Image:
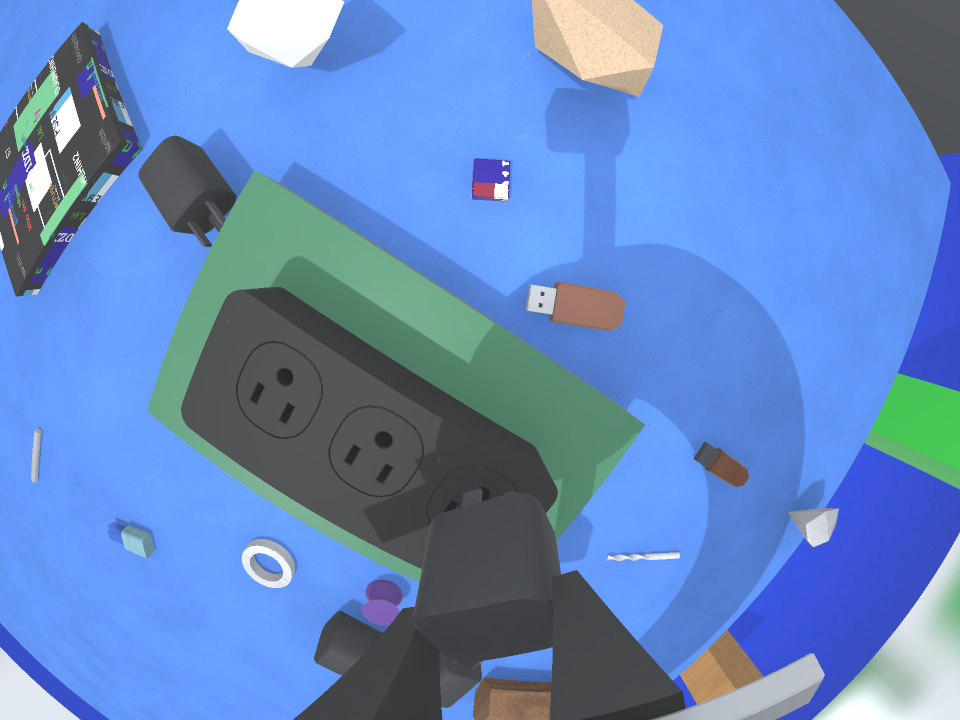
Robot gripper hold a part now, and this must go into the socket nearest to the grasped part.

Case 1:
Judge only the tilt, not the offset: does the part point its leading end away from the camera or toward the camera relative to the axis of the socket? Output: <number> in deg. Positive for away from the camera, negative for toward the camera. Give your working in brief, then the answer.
If it were straight, the part would be seen about 31° from end-on
It's seen about 40° from end-on
Its rear end leans 40 - 31 = 9° away from the camera, so its leading end points toward the camera
Answer: -9
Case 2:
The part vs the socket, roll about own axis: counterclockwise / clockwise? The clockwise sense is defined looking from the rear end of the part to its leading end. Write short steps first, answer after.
Across its leading end, its midline runs from (472, 507) to (517, 493)
Matched to the socket, that would run from (481, 514) to (508, 485)
So it's rolled about 33° clockwise
Answer: Clockwise
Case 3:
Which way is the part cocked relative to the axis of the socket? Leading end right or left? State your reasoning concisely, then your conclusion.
Leading end at (494, 500)
50 mm back along its center line: (491, 624)
If it were straight, that would be at (517, 602)
The difference has a component of 29.1 px left
At about 4.13 px/mm, that's 29.1 / 4.13 = 7.0 mm
Its rear end leans asin(7.0 / 50) = 8° that way, so its leading end points right
Answer: Right
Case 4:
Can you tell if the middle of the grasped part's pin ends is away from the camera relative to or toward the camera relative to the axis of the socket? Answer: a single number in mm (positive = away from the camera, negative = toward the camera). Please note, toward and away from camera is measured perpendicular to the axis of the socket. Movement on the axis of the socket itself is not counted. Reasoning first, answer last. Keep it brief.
Leading end at (494, 500), socket at (472, 507)
Gap along the axis ≈ 5.4 mm
Pushed straight in, it lands at (492, 493)
Its miss has a component of 11.0 px toward the camera
Scale that way ≈ 2.4 px/mm
Offset = 11.0 / 2.4 = 4.6 mm
Answer: -4.6
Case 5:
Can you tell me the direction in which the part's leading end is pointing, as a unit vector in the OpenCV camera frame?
[0.01, -0.34, 0.94]
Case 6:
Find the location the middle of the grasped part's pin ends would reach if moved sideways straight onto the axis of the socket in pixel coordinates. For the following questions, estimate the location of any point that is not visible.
(473, 515)
